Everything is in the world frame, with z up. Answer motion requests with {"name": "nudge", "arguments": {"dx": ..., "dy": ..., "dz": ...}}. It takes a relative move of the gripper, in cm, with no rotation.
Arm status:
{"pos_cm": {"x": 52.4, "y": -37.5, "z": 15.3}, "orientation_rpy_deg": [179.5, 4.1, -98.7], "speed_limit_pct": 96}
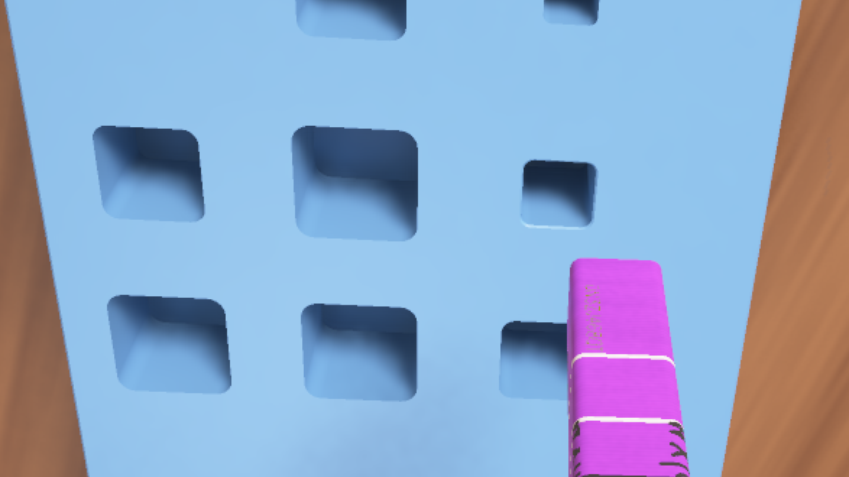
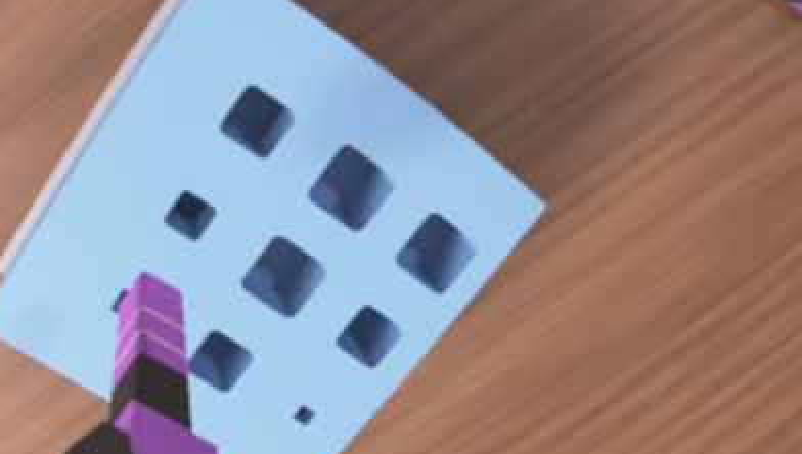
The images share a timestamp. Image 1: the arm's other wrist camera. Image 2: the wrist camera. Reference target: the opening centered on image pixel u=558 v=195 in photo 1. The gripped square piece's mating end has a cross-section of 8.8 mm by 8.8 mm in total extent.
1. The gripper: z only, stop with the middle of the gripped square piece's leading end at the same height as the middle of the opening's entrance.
{"name": "nudge", "arguments": {"dx": 0.0, "dy": 0.0, "dz": -3.9}}
